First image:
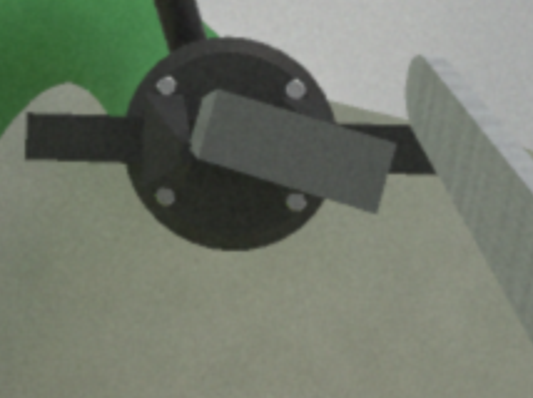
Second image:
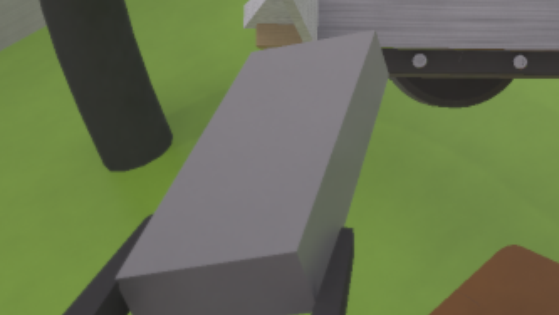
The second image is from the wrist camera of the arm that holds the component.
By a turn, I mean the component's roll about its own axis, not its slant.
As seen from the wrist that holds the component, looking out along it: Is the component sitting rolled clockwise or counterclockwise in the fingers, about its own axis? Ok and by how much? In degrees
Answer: Counterclockwise, 16°
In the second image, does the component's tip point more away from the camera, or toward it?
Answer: Away
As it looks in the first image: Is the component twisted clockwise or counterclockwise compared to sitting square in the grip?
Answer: Clockwise
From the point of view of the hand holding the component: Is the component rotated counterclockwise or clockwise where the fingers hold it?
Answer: Counterclockwise
